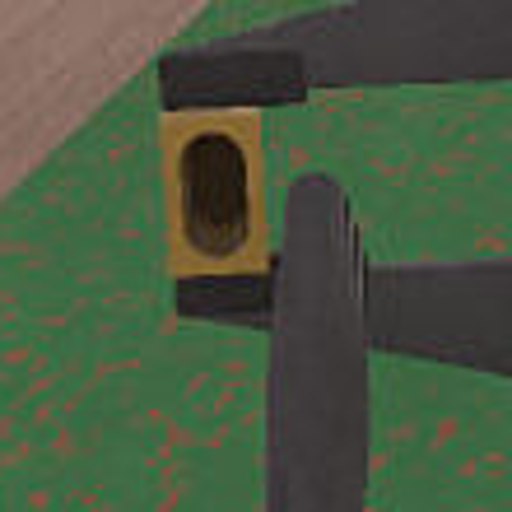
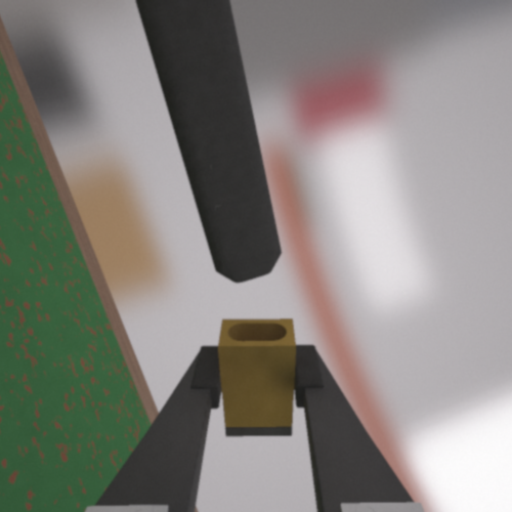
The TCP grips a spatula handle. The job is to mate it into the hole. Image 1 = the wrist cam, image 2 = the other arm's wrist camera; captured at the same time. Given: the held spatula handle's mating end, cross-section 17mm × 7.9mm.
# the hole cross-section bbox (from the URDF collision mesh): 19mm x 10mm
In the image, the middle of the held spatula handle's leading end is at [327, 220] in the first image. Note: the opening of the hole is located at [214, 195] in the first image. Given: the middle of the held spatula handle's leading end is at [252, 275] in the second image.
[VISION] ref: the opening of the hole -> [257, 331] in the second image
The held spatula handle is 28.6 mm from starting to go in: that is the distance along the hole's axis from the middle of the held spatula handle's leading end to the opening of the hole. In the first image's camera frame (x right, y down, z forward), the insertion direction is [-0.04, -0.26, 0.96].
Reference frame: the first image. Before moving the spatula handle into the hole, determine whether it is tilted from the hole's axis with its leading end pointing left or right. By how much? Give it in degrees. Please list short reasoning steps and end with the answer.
Leading end at [327, 220]
50 mm back along its center line: [320, 376]
If it were straight, that would be at [347, 284]
The difference has a component of 26.7 px left
At about 9.13 px/mm, that's 26.7 / 9.13 = 2.9 mm
Its rear end leans asin(2.9 / 50) = 3° that way, so its leading end points right
=> right, 3 deg

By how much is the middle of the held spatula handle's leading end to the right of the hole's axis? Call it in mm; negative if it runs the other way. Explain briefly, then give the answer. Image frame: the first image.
Leading end at [327, 220], hole at [214, 195]
Gap along the axis ≈ 28.6 mm
Pushed straight in, it lands at [319, 193]
Its miss has a component of 104.8 px right
Scale that way ≈ 6.64 px/mm
Offset = 104.8 / 6.64 = 15.8 mm
=> 15.8

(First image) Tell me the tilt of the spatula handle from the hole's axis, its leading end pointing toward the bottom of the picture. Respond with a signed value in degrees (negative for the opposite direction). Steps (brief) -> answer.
Leading end at [327, 220]
50 mm back along its center line: [320, 376]
If it were straight, that would be at [347, 284]
The difference has a component of 93.0 px toward the bottom of the picture
At about 8.97 px/mm, that's 93.0 / 8.97 = 10.4 mm
Its rear end leans asin(10.4 / 50) = 12° that way, so its leading end points toward the top of the picture
=> -12

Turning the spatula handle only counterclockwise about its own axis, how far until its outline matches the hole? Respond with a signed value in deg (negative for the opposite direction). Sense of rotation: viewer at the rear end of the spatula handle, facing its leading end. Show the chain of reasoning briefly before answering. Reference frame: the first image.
Across its leading end, its midline runs from [310, 225] to [344, 215]
Matched to the hole, that would run from [310, 221] to [345, 219]
So it's rolled about 16° counterclockwise
=> -16
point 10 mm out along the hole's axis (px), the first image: [213, 204]
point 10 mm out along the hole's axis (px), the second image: [256, 305]
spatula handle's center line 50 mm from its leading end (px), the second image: [193, 40]
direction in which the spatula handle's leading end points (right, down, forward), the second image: [0.21, 0.87, 0.46]
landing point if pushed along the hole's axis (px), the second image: [254, 363]
